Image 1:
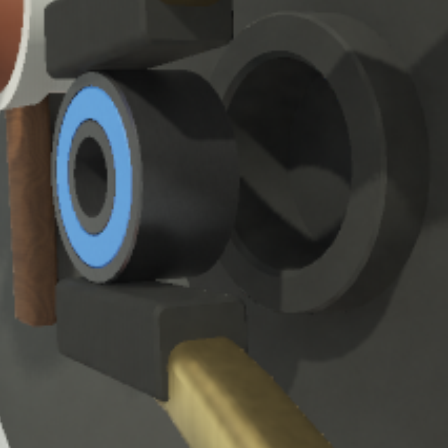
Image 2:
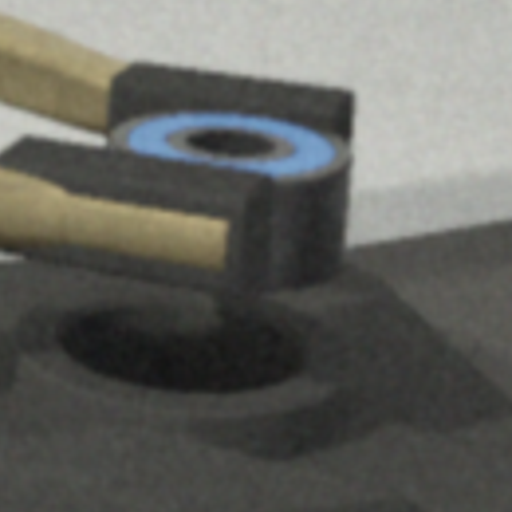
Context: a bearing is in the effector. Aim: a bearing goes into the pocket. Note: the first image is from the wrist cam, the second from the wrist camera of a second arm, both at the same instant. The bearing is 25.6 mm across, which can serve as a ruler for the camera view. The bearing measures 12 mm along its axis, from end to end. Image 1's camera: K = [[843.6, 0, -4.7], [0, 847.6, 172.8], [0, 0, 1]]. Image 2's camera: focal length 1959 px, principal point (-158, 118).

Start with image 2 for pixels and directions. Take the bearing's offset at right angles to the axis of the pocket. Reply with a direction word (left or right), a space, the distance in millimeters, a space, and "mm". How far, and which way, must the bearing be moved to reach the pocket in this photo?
left 3.6 mm
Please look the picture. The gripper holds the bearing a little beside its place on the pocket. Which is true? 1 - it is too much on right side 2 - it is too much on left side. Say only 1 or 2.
1
